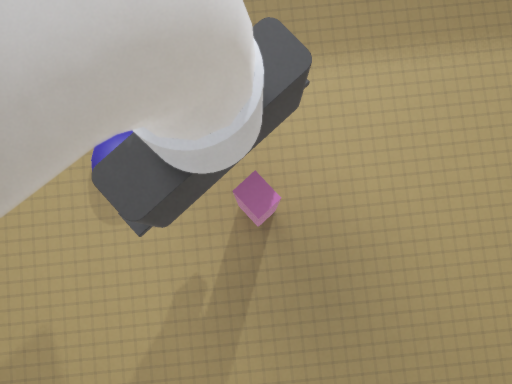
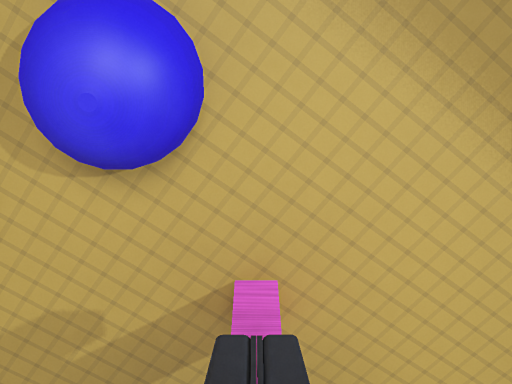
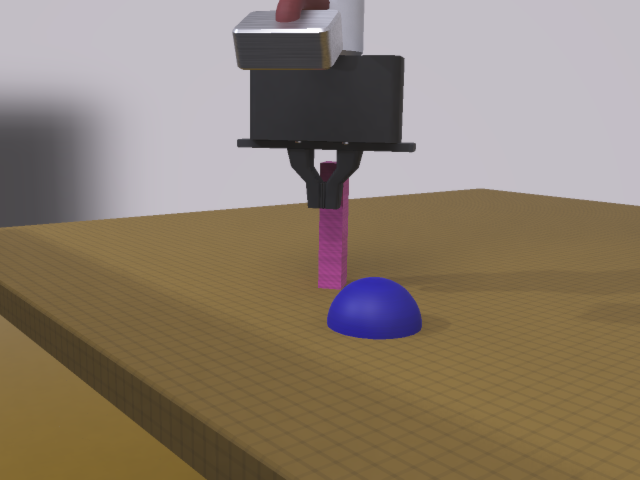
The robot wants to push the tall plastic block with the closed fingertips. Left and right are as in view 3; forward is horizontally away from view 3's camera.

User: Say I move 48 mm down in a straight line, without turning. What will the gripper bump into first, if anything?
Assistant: Nothing
